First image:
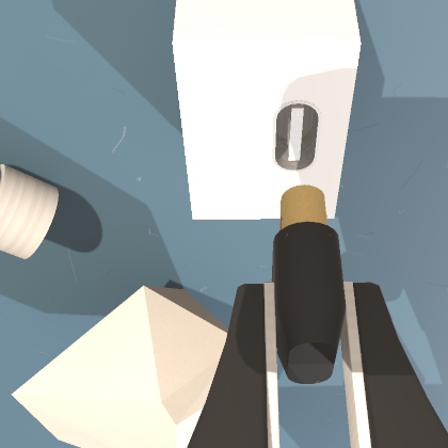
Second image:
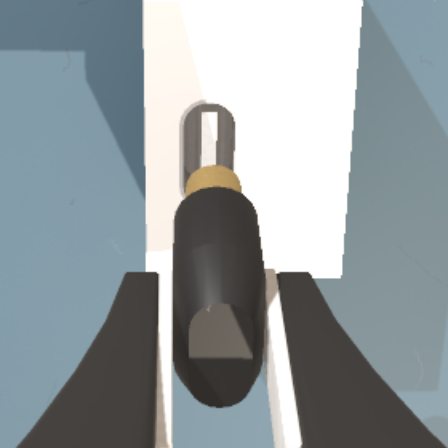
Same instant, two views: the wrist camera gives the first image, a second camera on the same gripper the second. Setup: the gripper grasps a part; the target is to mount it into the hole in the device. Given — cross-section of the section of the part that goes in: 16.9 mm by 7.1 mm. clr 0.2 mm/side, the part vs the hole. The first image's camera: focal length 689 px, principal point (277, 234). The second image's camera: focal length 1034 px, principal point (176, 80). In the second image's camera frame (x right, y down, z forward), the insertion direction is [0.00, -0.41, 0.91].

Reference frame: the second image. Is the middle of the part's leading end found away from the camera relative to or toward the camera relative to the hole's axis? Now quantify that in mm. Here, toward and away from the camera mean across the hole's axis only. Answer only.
toward, 0.1 mm
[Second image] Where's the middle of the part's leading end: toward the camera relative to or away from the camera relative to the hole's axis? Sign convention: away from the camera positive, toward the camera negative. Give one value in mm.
-0.1
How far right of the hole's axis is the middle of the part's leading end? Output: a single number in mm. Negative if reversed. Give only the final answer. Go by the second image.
0.0
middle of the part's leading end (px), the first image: (301, 216)
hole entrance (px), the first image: (296, 138)
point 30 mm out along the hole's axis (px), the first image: (305, 275)
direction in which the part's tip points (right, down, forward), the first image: [-0.03, -0.80, 0.59]
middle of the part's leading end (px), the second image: (213, 221)
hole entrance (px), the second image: (208, 156)
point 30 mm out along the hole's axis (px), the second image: (216, 275)
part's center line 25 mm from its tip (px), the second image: (220, 344)
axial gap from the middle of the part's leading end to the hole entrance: 18.1 mm
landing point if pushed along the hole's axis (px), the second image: (209, 155)
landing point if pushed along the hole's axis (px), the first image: (296, 139)
